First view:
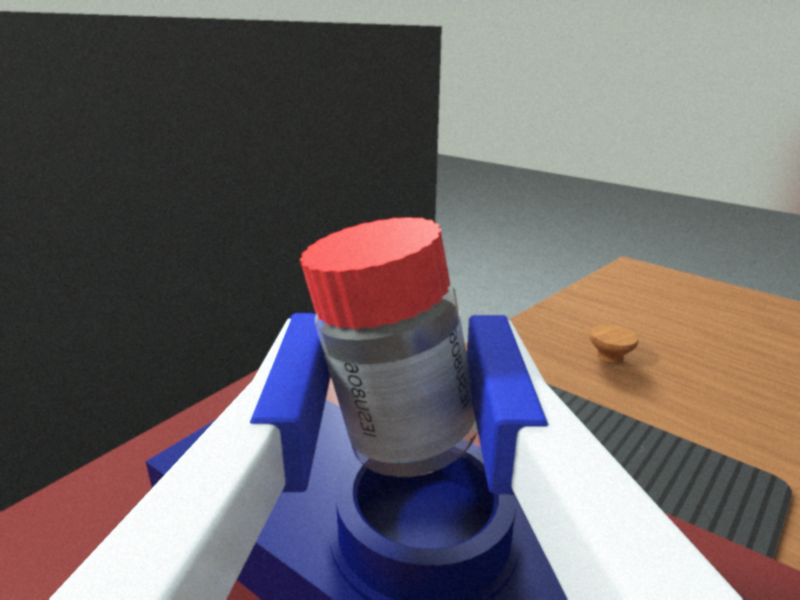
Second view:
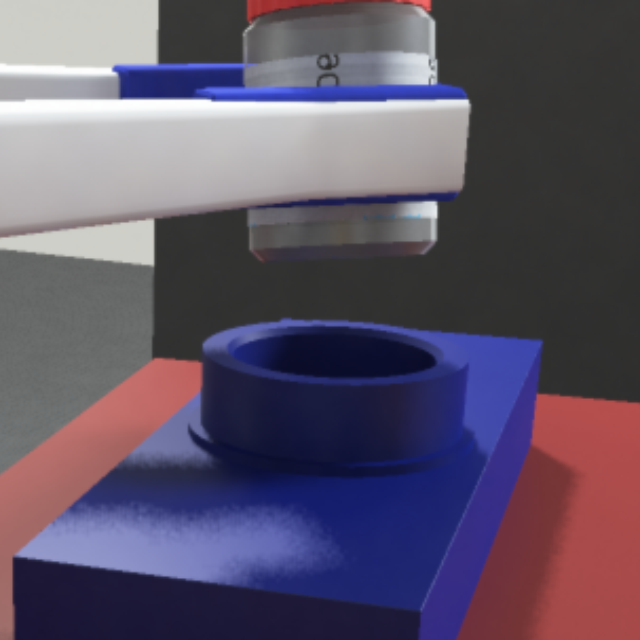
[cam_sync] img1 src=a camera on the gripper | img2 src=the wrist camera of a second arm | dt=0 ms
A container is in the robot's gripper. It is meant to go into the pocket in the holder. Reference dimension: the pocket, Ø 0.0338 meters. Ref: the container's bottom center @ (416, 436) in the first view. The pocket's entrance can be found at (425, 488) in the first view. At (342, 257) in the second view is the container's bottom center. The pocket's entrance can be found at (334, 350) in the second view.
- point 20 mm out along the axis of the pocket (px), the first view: (427, 422)
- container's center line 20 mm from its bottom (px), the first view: (399, 365)
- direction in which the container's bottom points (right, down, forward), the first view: [0.20, 0.90, 0.40]
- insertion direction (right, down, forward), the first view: [0.00, 0.91, 0.41]
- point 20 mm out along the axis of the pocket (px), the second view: (342, 228)
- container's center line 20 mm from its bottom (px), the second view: (340, 131)
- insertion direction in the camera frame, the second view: [-0.01, 0.92, 0.39]
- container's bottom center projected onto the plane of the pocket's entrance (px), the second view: (336, 346)
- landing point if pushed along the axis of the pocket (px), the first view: (415, 484)

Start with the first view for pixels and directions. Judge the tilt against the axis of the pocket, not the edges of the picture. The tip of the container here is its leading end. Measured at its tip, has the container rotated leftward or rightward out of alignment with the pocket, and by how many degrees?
Rightward, 12°

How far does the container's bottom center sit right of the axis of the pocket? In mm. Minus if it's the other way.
-2.6

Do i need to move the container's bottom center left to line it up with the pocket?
no

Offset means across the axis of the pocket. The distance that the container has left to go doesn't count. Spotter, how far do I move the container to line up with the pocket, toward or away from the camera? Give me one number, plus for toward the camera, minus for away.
+1.4 mm

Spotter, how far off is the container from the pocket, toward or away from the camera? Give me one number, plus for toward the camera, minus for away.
-1.4 mm

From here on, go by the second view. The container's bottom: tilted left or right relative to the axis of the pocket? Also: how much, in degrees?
5° right

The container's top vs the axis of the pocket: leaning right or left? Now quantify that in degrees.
5° left
